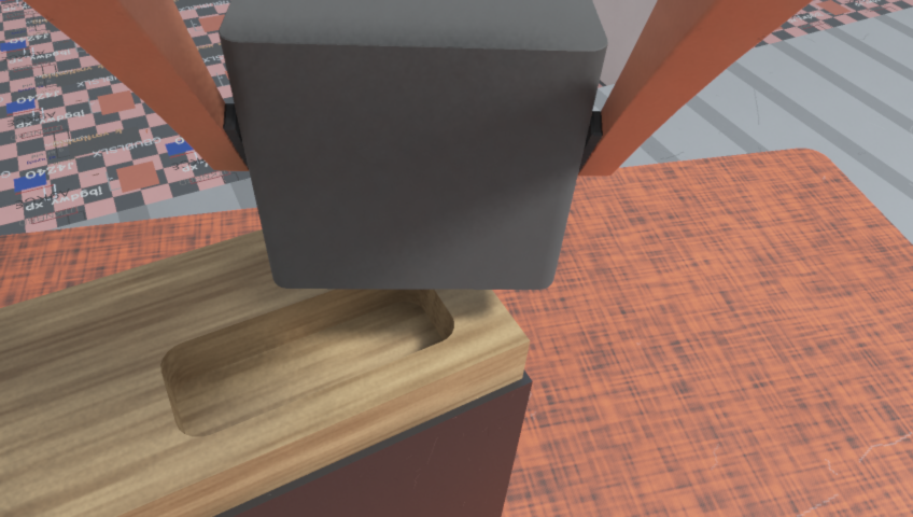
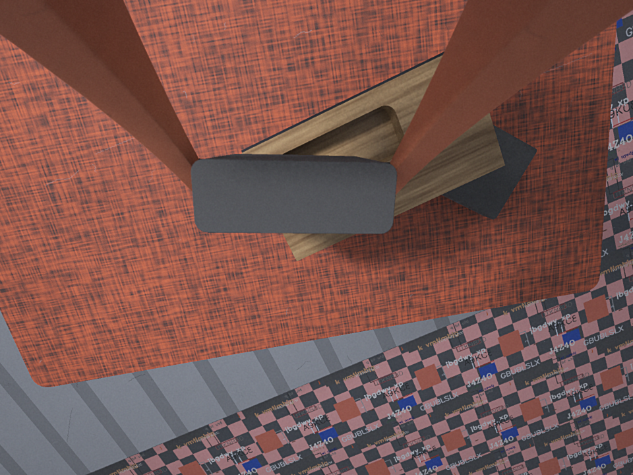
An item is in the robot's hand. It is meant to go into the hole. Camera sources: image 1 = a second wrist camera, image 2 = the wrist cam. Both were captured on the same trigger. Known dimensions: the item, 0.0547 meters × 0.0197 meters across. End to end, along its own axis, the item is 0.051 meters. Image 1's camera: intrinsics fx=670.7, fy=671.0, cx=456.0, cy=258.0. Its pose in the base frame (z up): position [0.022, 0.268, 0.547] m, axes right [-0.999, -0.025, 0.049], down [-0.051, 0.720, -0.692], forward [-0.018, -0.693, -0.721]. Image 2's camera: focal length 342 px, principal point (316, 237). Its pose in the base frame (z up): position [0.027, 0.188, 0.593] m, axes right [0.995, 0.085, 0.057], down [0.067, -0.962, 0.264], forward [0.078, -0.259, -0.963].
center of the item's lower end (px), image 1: (415, 252)
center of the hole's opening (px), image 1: (313, 342)
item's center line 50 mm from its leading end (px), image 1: (416, 17)
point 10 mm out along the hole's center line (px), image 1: (308, 311)
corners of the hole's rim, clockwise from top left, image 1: (155, 351), (415, 261), (463, 333), (182, 446)
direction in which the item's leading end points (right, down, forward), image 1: [-0.05, 0.69, 0.72]
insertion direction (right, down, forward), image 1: [-0.05, 0.69, 0.72]
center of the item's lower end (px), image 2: (295, 179)
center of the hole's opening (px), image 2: (342, 154)
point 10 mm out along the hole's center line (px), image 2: (345, 155)
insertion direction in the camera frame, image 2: [-0.06, -0.26, 0.96]
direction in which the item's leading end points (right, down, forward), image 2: [-0.06, -0.26, 0.96]
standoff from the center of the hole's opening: 17 mm
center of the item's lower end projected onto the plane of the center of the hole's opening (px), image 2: (295, 175)
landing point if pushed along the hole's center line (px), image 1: (415, 305)
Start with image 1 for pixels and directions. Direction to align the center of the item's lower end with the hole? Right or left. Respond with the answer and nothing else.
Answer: left
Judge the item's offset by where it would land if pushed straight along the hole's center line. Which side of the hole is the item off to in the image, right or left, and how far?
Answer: Right, 22 mm
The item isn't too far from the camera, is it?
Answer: Yes, it is.
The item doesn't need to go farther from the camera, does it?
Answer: No, it doesn't.
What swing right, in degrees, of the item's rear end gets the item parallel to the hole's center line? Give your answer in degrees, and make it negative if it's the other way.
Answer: 0
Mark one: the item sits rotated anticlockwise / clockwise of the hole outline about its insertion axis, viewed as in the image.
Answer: clockwise
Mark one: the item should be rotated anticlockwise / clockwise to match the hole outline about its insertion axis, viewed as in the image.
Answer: anticlockwise
